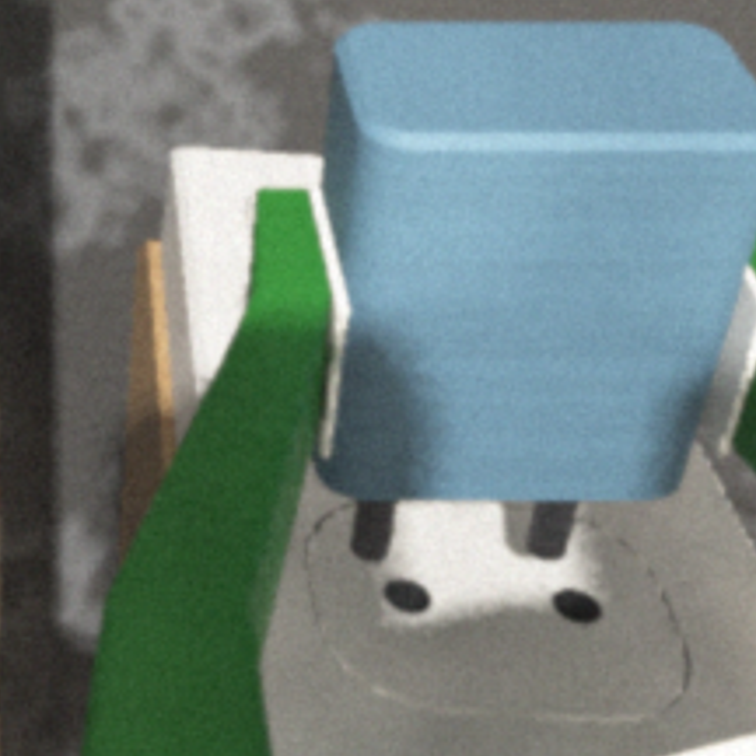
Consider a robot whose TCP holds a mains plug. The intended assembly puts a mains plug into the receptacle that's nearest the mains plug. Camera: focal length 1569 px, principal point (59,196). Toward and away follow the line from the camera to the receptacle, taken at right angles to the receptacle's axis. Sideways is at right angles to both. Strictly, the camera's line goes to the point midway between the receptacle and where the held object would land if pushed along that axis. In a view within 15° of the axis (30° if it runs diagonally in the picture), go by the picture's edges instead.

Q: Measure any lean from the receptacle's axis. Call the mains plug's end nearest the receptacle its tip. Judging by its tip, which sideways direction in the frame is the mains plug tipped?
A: Right
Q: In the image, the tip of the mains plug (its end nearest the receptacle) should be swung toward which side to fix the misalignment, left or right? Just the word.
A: left
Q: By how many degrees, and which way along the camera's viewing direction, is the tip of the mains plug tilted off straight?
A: 5° away from the camera
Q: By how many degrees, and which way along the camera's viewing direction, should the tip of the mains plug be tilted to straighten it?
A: 5° toward the camera
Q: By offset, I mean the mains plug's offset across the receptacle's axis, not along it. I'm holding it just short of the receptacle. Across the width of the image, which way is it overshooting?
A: To the left.
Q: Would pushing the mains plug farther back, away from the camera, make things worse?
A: No
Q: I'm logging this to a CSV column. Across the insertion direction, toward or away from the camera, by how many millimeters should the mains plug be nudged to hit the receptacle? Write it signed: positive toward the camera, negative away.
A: -3
